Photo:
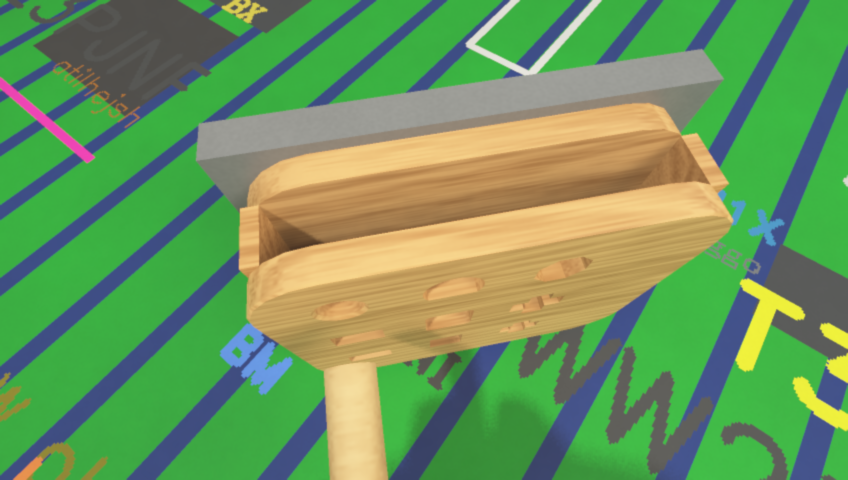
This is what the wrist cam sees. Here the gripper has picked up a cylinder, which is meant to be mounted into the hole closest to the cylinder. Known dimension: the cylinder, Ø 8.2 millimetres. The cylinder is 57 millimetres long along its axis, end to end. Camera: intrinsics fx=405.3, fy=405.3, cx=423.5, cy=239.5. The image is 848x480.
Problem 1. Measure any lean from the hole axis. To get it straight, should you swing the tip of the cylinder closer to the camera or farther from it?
farther
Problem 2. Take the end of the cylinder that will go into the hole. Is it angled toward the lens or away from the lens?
Toward the lens
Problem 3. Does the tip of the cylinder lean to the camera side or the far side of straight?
It leans to the camera side, by 3°.
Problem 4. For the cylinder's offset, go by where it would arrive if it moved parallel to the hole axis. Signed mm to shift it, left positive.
0.6 mm
